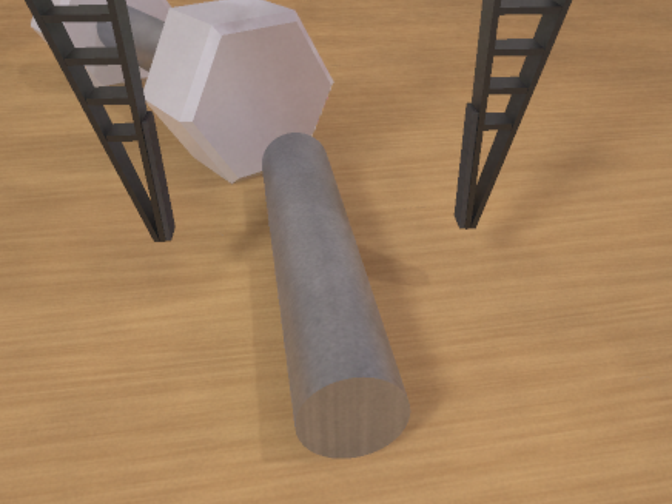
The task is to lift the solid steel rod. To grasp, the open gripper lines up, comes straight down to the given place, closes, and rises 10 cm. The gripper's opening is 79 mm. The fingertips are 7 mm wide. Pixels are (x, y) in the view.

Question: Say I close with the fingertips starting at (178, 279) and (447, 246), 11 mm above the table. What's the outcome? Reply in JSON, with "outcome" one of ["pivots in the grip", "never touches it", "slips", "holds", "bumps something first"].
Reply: {"outcome": "holds"}
